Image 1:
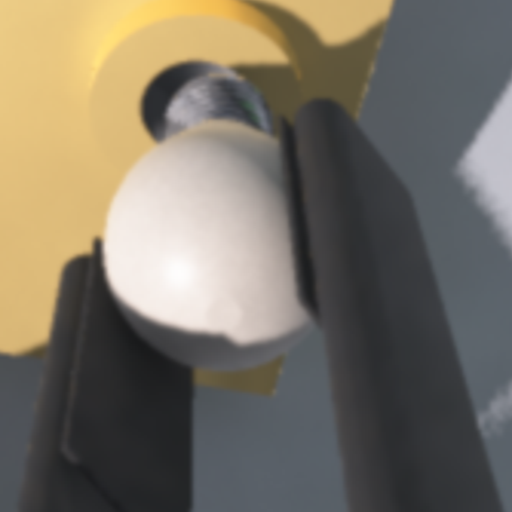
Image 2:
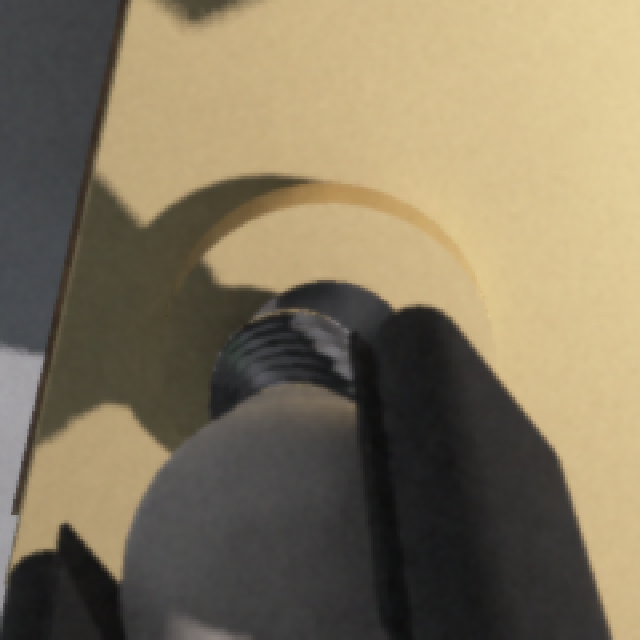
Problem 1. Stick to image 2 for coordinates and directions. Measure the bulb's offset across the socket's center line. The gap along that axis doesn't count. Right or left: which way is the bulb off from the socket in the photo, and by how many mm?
Left, 3.1 mm
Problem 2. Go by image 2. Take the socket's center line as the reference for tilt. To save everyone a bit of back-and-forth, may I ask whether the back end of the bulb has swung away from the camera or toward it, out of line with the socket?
Away
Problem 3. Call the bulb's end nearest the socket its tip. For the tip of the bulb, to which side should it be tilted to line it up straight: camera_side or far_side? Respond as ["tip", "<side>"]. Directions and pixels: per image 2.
["tip", "far_side"]
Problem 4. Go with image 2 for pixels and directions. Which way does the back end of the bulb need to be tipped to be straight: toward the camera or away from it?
The back end needs to be tipped toward the camera.
